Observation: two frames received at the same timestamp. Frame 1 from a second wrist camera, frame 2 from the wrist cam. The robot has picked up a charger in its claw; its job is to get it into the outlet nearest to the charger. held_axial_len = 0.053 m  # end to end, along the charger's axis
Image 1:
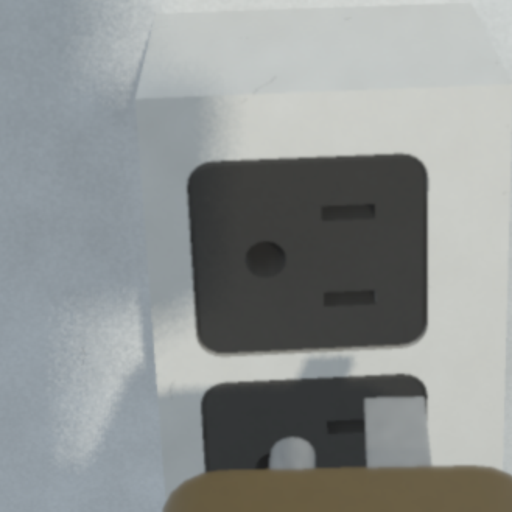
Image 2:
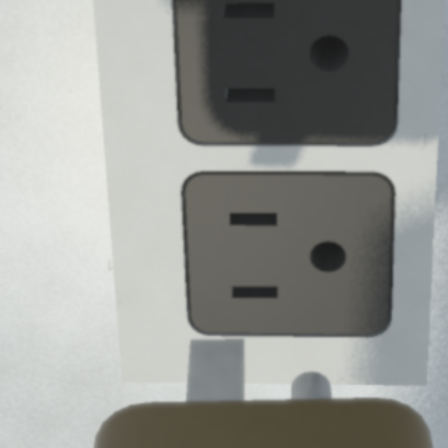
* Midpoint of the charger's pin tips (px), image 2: (261, 386)
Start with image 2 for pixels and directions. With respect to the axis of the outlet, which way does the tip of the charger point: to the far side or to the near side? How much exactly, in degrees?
Far side, 2 degrees
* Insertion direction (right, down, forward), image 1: [-0.06, -0.34, 0.94]
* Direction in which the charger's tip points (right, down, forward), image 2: [-0.01, -0.37, 0.93]
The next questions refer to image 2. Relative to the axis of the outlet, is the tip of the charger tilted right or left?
Left
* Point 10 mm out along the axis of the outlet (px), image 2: (287, 295)
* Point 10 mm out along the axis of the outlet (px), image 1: (313, 295)
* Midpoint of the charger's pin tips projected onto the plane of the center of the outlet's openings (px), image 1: (330, 288)
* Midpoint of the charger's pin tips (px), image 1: (347, 451)
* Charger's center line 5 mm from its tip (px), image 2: (262, 413)
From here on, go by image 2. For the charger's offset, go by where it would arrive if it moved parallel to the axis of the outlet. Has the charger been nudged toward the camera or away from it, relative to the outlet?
Toward it
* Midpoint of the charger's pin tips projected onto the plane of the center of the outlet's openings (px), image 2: (271, 228)
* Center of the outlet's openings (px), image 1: (310, 257)
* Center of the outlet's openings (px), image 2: (288, 256)
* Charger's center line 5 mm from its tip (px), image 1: (347, 481)
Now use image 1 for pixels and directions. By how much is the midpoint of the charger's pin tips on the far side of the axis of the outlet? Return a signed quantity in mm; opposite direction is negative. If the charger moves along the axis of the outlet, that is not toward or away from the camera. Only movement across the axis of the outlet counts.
+4.9
